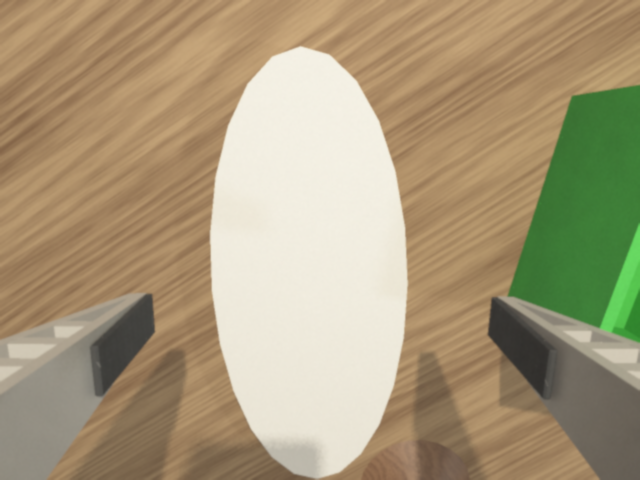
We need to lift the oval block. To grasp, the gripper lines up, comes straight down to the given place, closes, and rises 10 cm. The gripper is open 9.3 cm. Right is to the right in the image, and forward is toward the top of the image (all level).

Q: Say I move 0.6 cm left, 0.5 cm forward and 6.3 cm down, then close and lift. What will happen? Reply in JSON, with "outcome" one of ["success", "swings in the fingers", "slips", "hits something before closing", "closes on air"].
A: {"outcome": "success"}

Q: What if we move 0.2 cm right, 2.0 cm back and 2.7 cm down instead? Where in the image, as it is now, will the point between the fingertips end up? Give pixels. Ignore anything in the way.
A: [326, 336]

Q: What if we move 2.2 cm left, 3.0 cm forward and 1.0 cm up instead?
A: [230, 214]
